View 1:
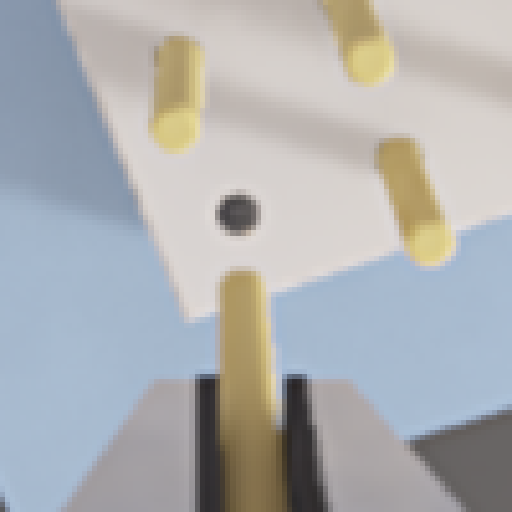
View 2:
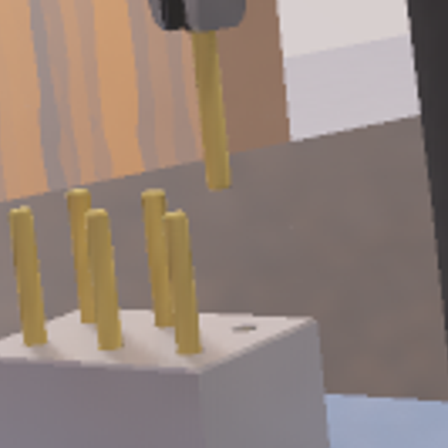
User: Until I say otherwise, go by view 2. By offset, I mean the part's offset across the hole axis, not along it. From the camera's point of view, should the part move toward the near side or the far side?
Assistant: Toward the far side.

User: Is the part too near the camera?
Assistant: Yes

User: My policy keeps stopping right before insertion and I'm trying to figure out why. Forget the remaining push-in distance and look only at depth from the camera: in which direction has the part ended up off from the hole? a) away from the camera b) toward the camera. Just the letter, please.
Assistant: b

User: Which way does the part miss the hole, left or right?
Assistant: left

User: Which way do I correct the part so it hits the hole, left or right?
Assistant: right
